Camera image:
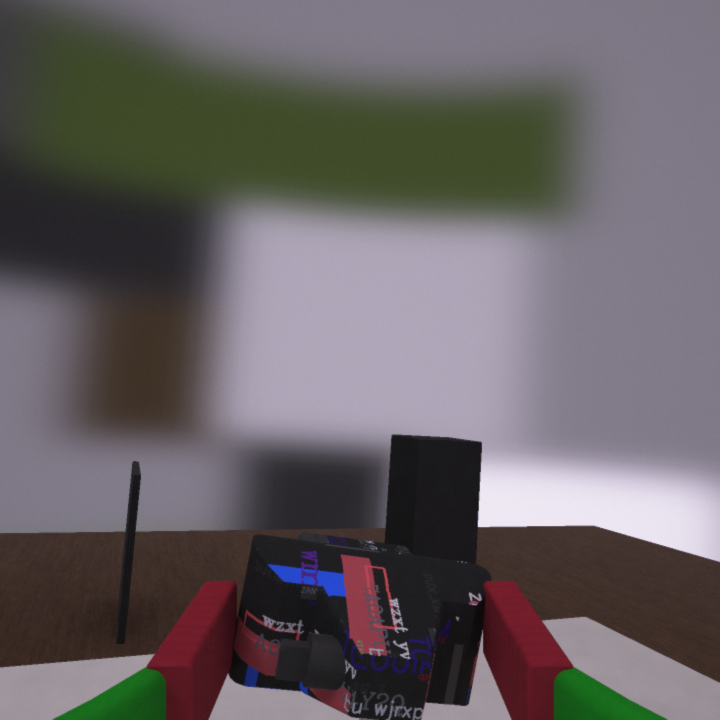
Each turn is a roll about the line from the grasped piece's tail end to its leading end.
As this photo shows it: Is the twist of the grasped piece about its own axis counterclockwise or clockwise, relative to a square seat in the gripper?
Clockwise
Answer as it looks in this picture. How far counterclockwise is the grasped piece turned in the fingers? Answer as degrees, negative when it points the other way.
-11
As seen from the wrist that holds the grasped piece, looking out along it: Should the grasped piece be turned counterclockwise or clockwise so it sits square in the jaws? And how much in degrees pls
Counterclockwise, 11°
